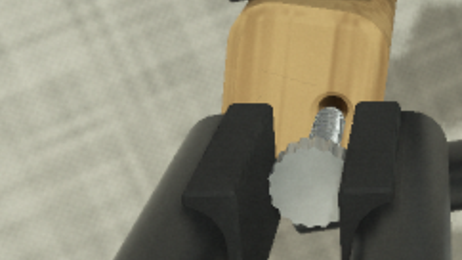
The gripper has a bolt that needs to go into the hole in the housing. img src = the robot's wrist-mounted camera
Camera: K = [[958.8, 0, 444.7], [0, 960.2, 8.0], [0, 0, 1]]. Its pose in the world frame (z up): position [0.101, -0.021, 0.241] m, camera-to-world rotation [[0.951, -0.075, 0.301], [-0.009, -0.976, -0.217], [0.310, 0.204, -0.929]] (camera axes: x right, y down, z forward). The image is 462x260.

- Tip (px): (330, 121)
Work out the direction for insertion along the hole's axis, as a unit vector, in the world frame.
[0.30, 0.07, -0.95]
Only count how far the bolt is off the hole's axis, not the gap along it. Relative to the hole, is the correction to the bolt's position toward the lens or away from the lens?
Away from the lens
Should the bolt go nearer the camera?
No
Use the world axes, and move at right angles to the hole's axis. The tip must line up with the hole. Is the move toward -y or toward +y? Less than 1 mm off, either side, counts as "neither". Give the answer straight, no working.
-y
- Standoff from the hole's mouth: 15.1 mm
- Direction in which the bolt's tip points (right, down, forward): [-0.01, -0.28, 0.96]
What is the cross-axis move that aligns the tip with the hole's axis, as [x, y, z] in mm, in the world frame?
[-1.2, -4.8, -0.7]
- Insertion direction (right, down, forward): [-0.01, -0.29, 0.96]
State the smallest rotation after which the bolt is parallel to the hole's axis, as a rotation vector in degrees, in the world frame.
[0, 0, 0]
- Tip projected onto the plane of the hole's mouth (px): (339, 86)
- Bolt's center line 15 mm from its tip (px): (318, 162)
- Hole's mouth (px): (332, 112)
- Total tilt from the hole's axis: 0°
